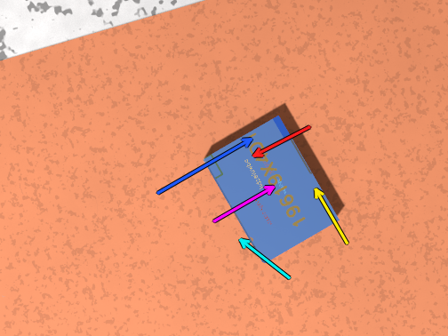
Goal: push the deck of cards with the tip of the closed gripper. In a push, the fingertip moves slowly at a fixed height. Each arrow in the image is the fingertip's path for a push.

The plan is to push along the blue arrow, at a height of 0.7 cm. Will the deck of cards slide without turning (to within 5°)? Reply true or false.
false
